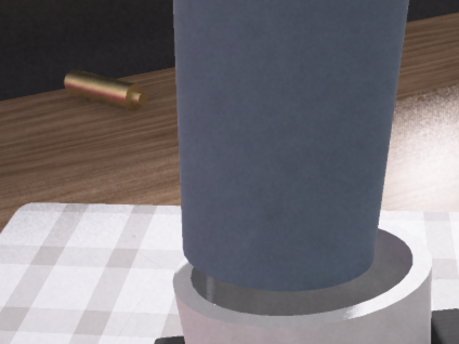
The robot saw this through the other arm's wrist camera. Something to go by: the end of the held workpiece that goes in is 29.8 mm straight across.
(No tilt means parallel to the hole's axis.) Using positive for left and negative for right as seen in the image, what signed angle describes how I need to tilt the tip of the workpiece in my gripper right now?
-9°
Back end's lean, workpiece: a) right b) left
a
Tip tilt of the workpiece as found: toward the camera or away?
As found, the tip is tilted 2° away from the camera.
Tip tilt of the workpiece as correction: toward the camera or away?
As correction, the tip should be tilted 2° toward the camera.
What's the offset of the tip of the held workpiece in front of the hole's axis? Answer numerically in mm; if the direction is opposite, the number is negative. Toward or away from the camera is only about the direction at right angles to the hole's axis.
-0.8
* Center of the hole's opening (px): [301, 259]
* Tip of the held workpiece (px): [279, 245]
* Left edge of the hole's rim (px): [191, 270]
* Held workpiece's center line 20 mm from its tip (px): [286, 116]
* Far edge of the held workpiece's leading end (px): [277, 212]
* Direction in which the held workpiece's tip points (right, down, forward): [-0.06, 0.91, 0.42]
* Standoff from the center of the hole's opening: 2.4 mm
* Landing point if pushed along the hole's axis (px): [281, 259]
